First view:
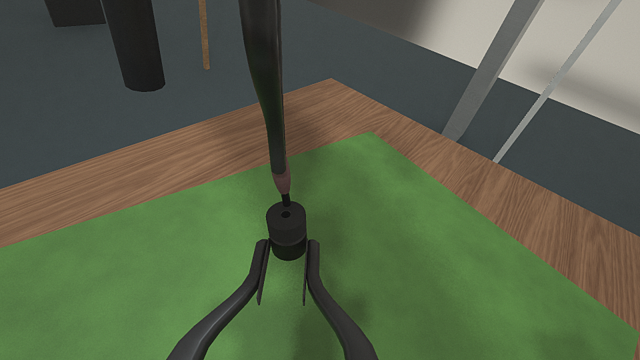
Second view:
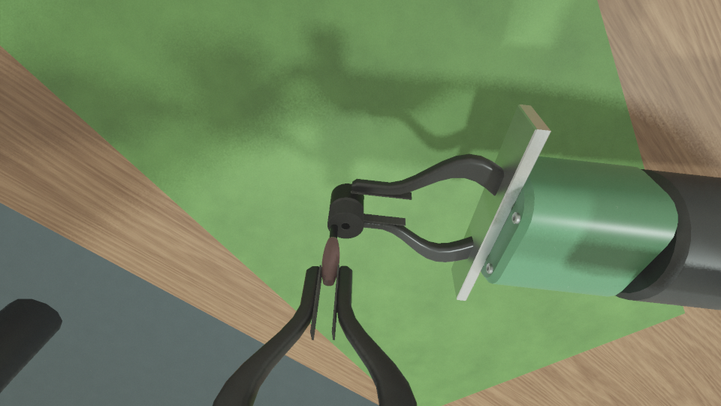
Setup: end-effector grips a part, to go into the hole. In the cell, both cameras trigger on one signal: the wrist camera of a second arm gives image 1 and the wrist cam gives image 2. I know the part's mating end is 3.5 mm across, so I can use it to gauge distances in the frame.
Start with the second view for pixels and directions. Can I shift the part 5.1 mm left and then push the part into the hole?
No. That move goes the wrong way. Swing the part's tail end 3° towards the camera, pivoting on its tip. Shift the part 5.1 mm right. Then push it straight in.
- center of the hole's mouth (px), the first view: (285, 214)
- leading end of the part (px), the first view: (287, 204)
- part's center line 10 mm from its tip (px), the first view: (283, 187)
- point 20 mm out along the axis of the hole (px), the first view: (281, 178)
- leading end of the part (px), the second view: (334, 226)
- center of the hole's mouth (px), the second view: (345, 226)
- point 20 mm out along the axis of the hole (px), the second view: (343, 260)
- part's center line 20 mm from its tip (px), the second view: (330, 262)
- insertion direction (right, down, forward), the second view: [0.01, -0.64, 0.76]
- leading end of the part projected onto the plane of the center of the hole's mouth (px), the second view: (334, 225)
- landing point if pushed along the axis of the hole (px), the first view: (287, 205)

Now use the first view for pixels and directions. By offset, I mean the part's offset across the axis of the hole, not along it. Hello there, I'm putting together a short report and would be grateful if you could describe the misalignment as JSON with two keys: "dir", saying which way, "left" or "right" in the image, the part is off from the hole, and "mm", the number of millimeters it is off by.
{"dir": "right", "mm": 1.0}

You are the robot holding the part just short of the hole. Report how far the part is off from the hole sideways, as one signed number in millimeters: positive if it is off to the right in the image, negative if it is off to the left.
+1.0 mm
